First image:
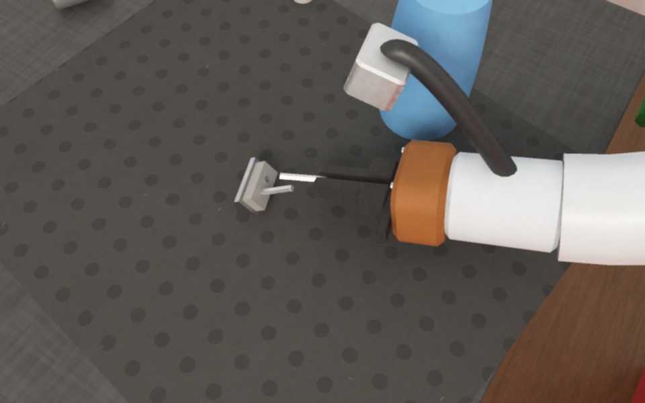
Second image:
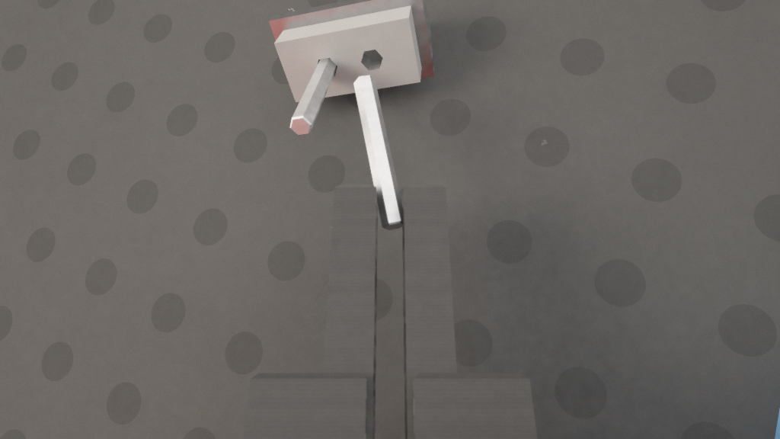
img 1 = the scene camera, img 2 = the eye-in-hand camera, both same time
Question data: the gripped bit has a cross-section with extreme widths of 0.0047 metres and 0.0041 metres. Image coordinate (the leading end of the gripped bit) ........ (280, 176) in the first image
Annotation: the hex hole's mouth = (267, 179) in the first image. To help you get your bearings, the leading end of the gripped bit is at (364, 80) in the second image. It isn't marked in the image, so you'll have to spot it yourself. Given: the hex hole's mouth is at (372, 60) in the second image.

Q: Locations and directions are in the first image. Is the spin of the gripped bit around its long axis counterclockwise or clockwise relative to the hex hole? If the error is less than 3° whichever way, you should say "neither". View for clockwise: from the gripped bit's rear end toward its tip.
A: Clockwise
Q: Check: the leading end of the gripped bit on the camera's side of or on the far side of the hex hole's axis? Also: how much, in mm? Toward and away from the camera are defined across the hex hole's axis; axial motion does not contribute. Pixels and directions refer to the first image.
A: 0.7 mm to the camera's side
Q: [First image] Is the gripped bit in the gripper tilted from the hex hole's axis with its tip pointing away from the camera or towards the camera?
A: Towards
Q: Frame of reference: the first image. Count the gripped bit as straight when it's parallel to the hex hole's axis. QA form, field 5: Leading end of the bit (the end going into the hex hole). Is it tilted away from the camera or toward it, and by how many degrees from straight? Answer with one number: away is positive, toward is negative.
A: -33°
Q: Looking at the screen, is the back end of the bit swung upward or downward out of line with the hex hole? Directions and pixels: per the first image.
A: downward
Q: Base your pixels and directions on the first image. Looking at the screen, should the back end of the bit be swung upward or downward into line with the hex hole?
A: upward
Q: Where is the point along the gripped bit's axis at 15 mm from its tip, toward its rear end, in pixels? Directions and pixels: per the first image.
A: (300, 177)
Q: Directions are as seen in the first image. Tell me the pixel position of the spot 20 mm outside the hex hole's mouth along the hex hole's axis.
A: (288, 175)
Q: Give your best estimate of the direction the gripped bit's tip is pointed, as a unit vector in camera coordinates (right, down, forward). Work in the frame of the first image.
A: [-0.99, -0.08, 0.07]
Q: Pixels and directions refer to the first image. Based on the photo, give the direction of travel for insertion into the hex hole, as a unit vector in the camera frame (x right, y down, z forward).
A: [-0.79, 0.09, 0.61]
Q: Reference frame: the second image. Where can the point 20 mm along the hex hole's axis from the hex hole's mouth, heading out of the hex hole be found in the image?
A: (360, 99)
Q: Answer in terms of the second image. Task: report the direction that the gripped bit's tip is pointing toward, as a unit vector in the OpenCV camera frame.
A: [-0.19, -0.93, 0.30]
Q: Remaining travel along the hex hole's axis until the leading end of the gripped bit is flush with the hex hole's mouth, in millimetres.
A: 13.1 mm
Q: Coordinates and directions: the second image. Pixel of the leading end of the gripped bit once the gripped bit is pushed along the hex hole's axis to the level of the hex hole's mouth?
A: (371, 56)
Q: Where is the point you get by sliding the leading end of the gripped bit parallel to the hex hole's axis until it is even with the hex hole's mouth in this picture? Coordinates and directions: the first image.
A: (266, 178)
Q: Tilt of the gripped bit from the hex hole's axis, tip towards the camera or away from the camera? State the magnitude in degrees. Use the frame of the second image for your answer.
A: 27° towards
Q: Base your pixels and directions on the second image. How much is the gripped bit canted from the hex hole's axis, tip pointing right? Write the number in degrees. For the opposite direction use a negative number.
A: -24
